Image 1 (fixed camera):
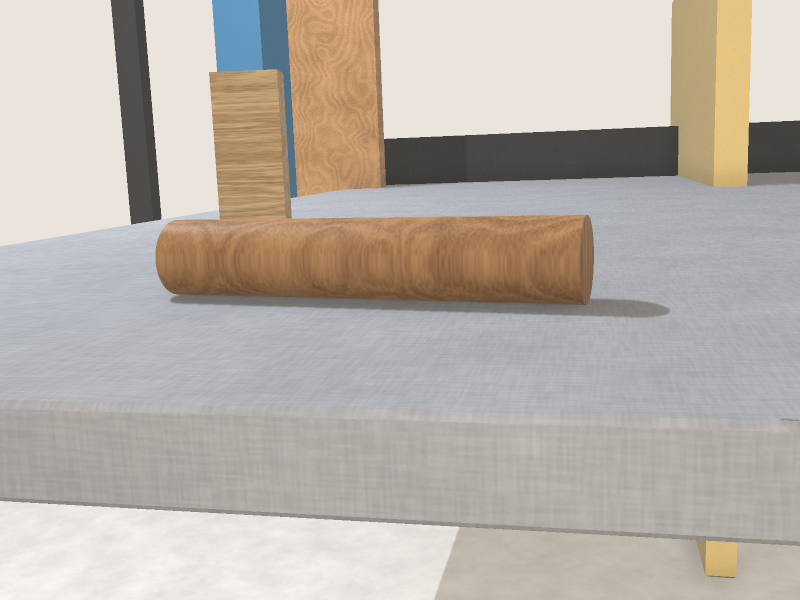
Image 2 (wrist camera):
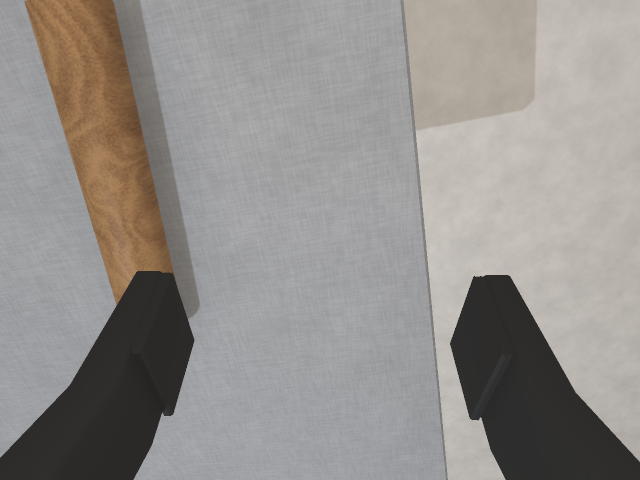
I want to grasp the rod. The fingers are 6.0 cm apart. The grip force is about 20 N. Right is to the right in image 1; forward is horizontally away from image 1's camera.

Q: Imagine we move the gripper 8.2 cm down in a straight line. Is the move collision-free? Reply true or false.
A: true
